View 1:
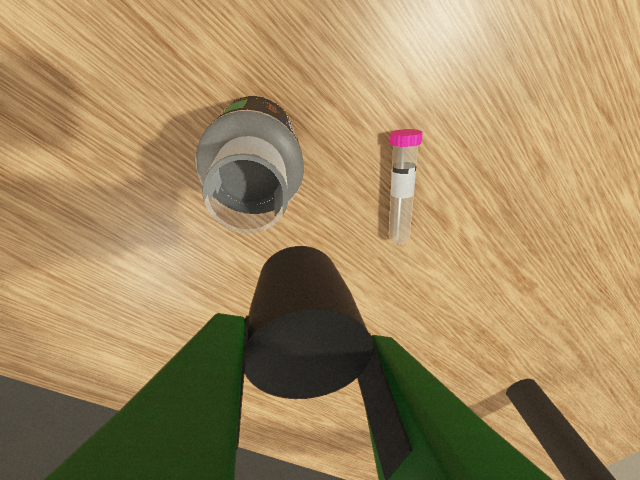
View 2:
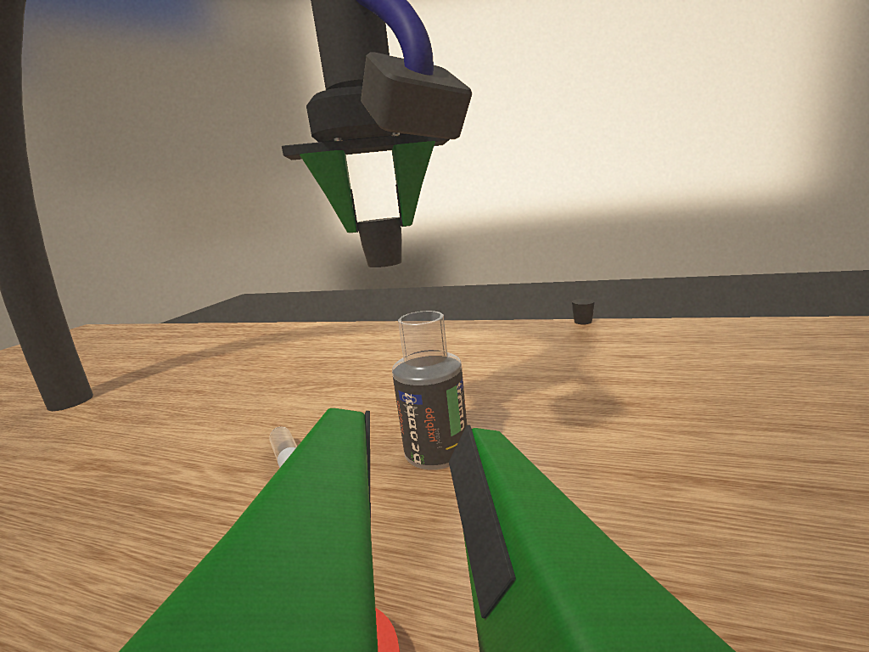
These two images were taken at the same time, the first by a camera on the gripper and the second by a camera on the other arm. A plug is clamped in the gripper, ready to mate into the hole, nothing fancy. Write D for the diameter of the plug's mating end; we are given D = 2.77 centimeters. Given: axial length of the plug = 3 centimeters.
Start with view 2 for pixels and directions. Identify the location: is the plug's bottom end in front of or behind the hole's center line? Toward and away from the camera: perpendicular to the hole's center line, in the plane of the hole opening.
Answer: behind
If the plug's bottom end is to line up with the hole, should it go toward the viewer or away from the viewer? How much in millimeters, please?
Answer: 5.0 mm toward
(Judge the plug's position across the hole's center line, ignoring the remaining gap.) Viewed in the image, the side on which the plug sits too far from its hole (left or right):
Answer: Left
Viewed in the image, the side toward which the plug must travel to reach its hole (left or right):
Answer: Right
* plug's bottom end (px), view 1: (298, 278)
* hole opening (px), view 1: (246, 196)
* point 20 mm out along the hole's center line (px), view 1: (242, 218)
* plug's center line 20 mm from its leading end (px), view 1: (304, 326)
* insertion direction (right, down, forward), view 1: [-0.14, -0.52, 0.84]
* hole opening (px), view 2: (420, 317)
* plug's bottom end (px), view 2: (385, 264)
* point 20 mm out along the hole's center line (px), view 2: (417, 290)
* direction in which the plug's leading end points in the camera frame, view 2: [0.11, 0.95, 0.30]
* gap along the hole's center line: 40.0 mm
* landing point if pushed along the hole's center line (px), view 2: (392, 319)
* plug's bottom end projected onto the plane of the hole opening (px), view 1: (291, 221)
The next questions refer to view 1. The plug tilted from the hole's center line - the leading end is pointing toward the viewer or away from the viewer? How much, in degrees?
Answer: 0°
